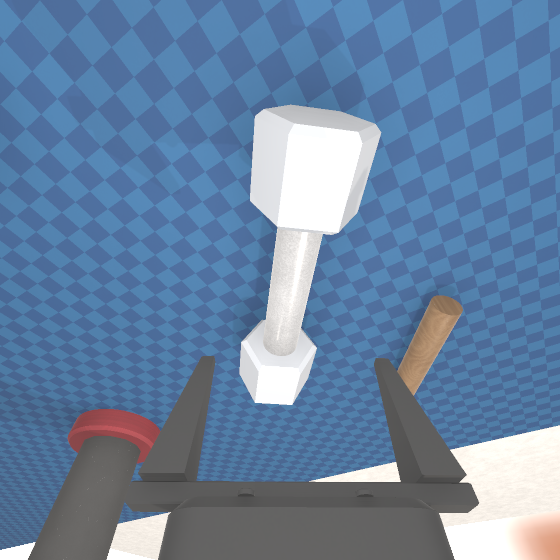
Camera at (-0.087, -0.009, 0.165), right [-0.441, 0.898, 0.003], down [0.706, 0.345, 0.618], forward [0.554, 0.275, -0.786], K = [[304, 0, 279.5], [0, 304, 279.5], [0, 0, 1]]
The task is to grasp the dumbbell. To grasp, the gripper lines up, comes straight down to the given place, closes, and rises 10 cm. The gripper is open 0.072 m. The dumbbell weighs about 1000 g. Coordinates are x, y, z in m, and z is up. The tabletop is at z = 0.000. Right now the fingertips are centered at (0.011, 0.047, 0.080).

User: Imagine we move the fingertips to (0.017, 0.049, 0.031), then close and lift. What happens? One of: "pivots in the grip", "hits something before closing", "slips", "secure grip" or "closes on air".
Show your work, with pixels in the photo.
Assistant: Open fingertips: (227, 296) and (350, 298)
Their height above the table: 0.031 m
Way in: clear.
The fingers overlap it by 0.005 m from their tips.
They meet a corner or a slope.
That's too steep for friction to hold.
Answer: slips
